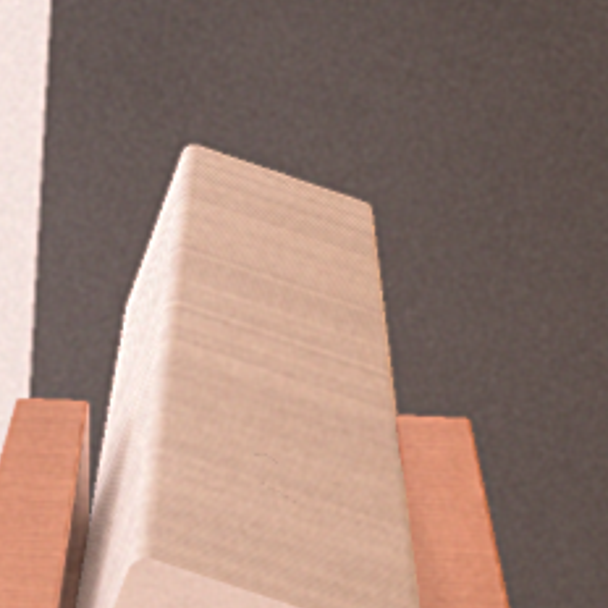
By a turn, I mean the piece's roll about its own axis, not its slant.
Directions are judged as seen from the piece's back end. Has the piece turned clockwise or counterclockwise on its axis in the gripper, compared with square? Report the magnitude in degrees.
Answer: Clockwise, 17°
